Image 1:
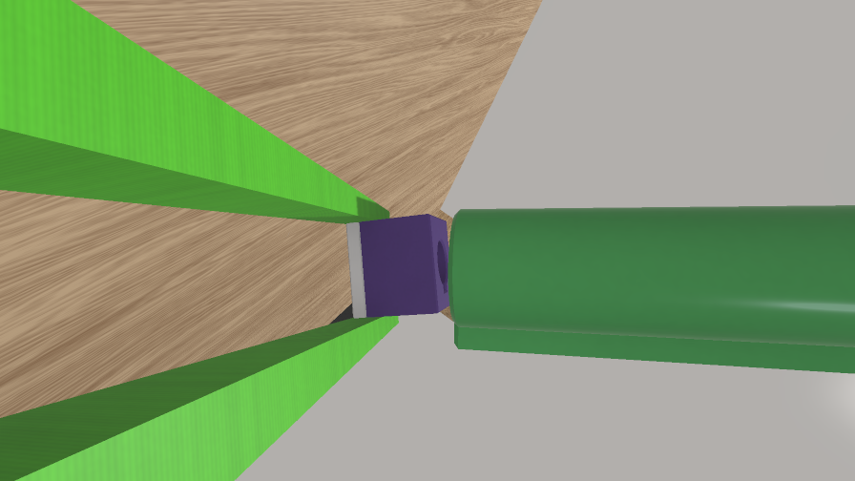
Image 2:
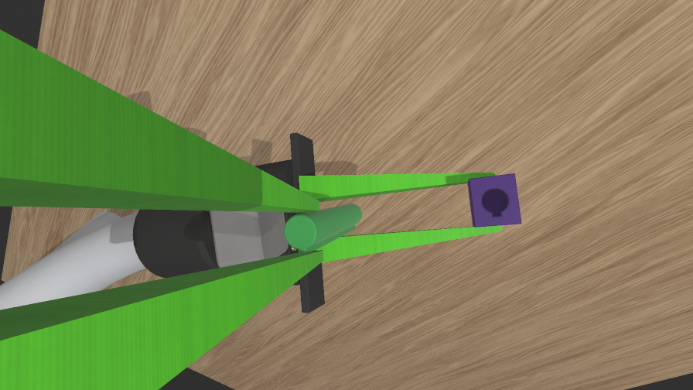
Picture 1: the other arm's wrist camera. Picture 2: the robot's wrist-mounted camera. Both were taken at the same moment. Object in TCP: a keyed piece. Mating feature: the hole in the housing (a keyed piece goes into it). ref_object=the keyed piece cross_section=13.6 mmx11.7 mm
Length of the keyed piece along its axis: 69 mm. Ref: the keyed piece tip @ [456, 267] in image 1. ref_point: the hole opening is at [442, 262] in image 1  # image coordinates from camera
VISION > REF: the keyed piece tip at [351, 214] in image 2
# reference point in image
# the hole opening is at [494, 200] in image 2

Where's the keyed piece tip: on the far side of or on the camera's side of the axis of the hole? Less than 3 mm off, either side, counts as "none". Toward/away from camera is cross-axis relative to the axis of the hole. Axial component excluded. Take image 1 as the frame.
camera's side
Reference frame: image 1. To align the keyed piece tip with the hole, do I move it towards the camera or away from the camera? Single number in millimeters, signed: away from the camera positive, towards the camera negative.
73
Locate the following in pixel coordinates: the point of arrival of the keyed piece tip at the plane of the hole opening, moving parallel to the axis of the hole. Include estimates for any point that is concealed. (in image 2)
[360, 214]
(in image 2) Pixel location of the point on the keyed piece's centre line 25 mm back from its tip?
[338, 218]
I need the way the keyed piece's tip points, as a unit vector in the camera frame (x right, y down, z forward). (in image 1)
[-0.98, -0.01, 0.21]
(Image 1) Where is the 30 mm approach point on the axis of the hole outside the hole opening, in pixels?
[552, 252]
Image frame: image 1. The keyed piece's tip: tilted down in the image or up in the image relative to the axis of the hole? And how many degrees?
6° up
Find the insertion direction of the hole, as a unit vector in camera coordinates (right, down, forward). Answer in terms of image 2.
[0.31, 0.07, 0.95]
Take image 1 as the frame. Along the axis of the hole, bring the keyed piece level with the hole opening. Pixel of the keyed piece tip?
[306, 280]
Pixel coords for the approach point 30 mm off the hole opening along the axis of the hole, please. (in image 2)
[503, 196]
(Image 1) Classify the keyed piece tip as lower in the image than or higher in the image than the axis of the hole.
lower
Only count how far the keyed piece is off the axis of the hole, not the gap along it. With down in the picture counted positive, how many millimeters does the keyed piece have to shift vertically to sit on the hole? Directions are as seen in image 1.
-1 mm
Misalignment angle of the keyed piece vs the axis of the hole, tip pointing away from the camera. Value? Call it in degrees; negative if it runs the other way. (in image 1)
-2
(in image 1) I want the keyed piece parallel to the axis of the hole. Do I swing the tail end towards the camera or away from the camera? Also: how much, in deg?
2° towards
